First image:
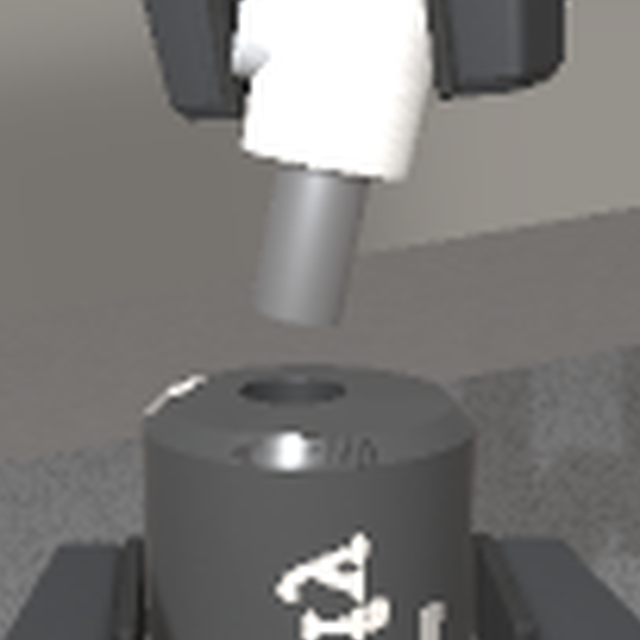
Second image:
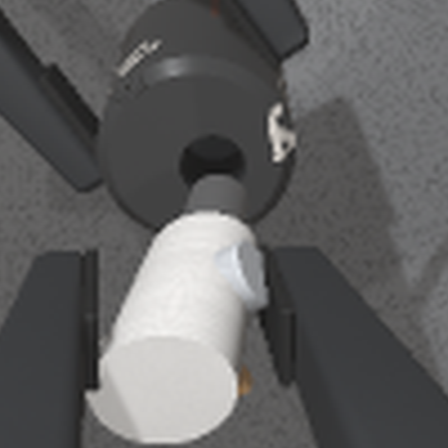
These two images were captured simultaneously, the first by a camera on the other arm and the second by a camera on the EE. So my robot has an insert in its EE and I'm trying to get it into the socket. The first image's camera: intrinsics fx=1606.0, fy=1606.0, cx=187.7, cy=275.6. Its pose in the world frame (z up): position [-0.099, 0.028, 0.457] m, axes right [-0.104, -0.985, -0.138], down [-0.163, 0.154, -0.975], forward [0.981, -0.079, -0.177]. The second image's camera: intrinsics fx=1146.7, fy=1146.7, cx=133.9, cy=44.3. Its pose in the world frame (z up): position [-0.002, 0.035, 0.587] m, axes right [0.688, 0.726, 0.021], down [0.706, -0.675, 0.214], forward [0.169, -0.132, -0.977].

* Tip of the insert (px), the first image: (295, 316)
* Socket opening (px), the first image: (292, 390)
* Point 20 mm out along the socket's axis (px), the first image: (291, 182)
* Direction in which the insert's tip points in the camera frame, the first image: [-0.18, 0.97, 0.17]
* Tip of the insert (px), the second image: (220, 198)
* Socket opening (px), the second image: (212, 166)
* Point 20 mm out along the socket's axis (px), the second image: (211, 222)
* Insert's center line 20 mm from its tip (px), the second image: (196, 275)
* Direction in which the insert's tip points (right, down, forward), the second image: [0.22, -0.39, 0.89]
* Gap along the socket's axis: 6.7 mm
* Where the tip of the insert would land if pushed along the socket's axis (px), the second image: (220, 181)
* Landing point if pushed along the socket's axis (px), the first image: (296, 383)
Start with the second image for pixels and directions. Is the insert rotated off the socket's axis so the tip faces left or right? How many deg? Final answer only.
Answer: 9 degrees right
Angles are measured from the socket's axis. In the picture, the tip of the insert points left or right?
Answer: right
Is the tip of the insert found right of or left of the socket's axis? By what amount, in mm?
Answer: 1.2 mm right
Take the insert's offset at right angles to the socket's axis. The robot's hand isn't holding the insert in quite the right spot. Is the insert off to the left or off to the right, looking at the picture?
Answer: It's off to the right.
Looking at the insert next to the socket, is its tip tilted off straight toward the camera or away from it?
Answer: Its tip is tilted off toward the camera.
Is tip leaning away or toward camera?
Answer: toward
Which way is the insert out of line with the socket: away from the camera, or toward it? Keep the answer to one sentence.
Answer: It is out of line away from the camera.
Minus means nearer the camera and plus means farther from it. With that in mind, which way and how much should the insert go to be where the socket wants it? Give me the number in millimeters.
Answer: -2.4 mm
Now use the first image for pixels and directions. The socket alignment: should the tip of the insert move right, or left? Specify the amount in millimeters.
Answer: 0.3 mm left
